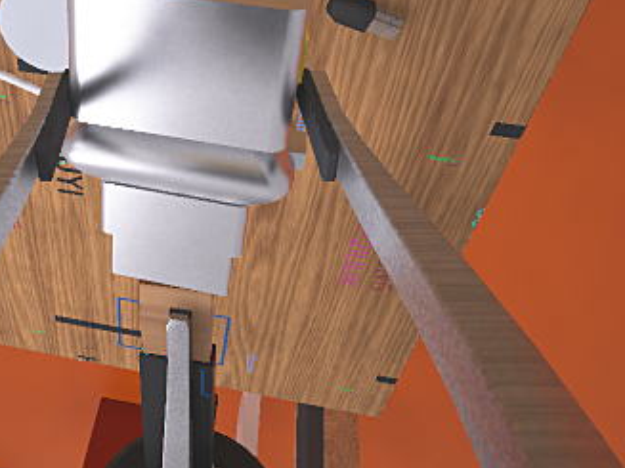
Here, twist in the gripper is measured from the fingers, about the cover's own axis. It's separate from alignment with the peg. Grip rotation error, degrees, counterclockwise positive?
-11.6°
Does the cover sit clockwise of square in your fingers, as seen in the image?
Yes
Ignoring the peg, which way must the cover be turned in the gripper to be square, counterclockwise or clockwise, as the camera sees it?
It must be turned counterclockwise in the gripper.
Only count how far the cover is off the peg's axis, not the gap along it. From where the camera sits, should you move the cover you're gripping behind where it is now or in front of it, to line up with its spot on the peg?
Behind
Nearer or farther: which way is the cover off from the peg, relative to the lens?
Nearer
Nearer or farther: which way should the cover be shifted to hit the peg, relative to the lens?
Farther
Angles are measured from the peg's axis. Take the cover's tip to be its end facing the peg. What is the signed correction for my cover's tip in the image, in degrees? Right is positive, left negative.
3.7°
